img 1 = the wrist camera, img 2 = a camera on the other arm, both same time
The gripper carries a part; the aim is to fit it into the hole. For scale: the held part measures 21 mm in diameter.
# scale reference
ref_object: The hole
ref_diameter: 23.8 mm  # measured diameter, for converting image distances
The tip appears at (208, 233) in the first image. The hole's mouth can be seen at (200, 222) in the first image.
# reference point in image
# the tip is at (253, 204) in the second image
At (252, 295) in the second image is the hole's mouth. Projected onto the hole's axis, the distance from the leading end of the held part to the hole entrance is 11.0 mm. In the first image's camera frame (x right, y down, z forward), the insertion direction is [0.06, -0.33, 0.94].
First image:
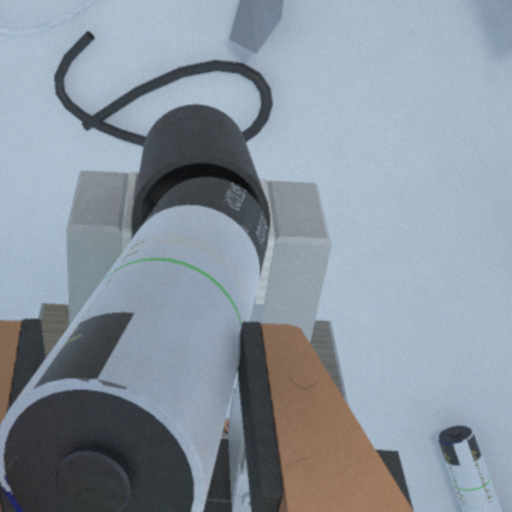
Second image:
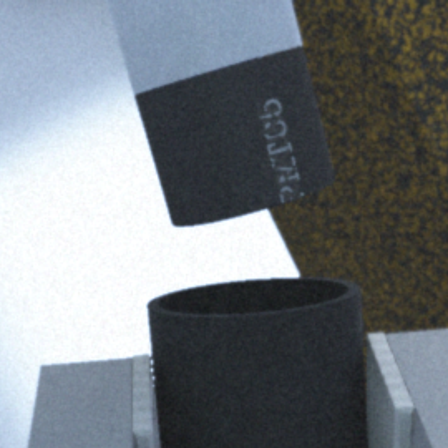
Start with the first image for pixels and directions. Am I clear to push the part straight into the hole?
Not yet. Tilt the part's tail end 11° right, pivoting on its tip. Shift the part 1.4 mm left and 1.7 mm away from the camera. Then push it straight in.
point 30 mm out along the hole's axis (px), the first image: (206, 286)
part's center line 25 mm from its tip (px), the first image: (183, 289)
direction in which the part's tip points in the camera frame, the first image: [0.25, -0.32, 0.91]
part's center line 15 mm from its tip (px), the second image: (220, 83)
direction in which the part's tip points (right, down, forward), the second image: [0.28, 0.93, 0.24]
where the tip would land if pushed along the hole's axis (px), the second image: (259, 292)
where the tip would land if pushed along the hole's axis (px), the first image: (206, 213)
